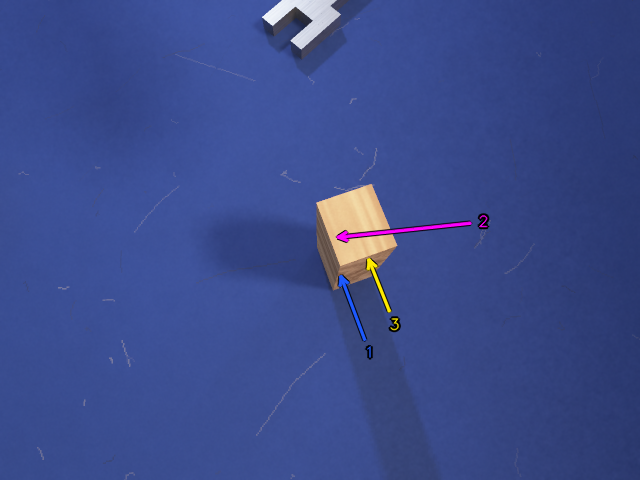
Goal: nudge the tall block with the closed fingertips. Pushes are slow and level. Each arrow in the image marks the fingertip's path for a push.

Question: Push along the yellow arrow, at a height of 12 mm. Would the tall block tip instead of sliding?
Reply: No.
